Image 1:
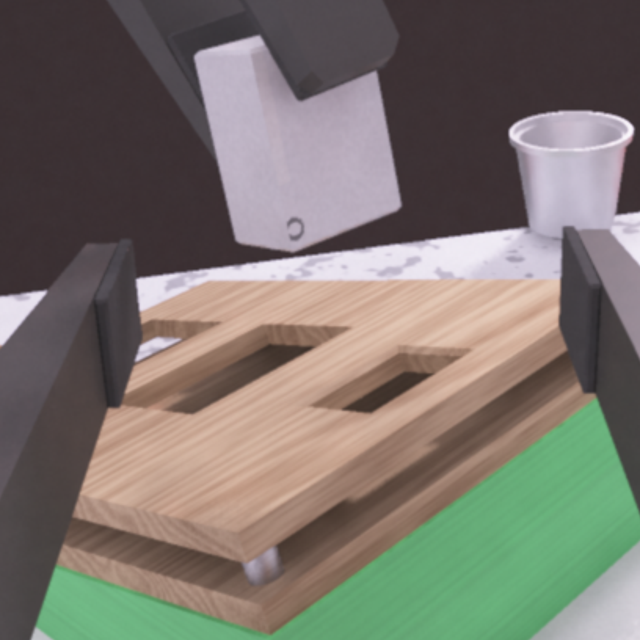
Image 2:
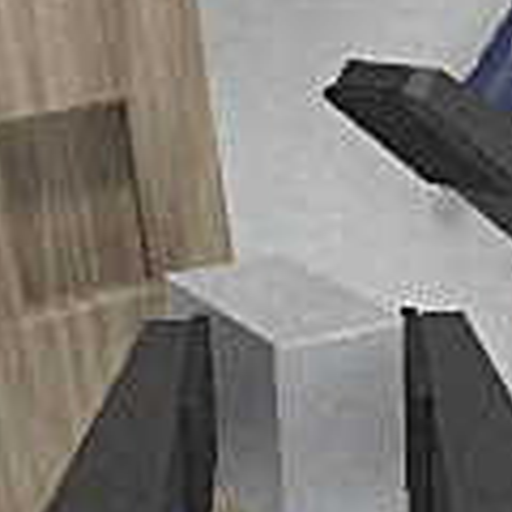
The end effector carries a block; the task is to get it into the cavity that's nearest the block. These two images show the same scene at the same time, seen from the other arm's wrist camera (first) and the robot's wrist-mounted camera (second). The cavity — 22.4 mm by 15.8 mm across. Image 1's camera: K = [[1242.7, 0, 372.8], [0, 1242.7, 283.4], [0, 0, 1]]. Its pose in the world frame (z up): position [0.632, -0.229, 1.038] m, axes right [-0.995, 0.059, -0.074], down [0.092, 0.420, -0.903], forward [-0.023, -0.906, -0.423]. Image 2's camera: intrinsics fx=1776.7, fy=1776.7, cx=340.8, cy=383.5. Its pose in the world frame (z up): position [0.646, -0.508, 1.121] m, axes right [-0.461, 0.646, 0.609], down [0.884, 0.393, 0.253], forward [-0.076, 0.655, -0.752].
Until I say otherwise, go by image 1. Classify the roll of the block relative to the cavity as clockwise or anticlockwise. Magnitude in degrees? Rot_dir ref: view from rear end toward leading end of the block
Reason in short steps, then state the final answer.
Across its leading end, its midline runs from (267, 247) to (369, 207)
Matched to the cavity, that would run from (270, 248) to (365, 207)
So it's rolled about 5° clockwise
Answer: clockwise, 5°

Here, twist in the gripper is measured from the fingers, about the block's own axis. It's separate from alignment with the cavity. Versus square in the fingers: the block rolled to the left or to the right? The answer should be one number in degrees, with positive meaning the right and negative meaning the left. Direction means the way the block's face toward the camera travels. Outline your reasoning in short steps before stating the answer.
Across its leading end, its midline runs from (267, 247) to (369, 207)
Square in the fingers, that would run from (266, 247) to (370, 207)
So it's rolled about 1° to the right
Answer: 1

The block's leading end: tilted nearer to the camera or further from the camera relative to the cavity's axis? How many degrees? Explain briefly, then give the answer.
If it were straight, the block would be seen about 79° from end-on
It's seen about 76° from end-on
Its rear end leans 79 - 76 = 3° nearer to the camera, so its leading end points further from the camera
Answer: further, 3°

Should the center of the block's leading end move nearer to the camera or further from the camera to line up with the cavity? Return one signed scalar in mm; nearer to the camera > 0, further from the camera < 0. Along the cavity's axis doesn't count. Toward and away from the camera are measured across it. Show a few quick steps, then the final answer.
Image 1: leading end at (319, 227), cavity at (385, 376)
Image 2: leading end at (226, 353), cavity at (78, 211)
Let g be the gap along the axis, d the offset away from image 1's camera, and s the offset to the right in image 1
s ≈ -3.3 mm
In image 1 it looks 23.1 mm out along the axis: 0.95 g + 0.31 d = 23.1
In image 2 it looks 21.5 mm out along the axis: 0.35 g - 0.91 d - 0.24 s = 21.5
Solving: g = 28.2 mm, d = -11.9 mm
Answer: -11.9

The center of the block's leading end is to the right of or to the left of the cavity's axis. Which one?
left

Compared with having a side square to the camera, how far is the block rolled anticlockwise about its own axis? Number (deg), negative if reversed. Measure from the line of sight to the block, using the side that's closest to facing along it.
36

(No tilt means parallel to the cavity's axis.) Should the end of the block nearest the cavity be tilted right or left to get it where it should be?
right

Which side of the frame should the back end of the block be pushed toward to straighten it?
Left
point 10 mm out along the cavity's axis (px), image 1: (368, 318)
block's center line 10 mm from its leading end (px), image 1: (305, 159)
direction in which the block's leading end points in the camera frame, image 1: [0.18, 0.94, 0.30]
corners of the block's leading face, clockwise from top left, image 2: (165, 278), (273, 258), (283, 424), (179, 448)
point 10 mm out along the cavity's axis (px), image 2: (101, 233)
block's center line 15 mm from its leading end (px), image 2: (288, 394)
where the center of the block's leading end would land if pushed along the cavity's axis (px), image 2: (148, 279)
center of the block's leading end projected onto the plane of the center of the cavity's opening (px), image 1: (371, 407)

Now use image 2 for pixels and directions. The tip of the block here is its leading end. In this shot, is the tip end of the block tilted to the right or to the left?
It's tilted to the left.

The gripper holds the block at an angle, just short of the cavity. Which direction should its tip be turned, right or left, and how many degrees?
Right, 5 degrees
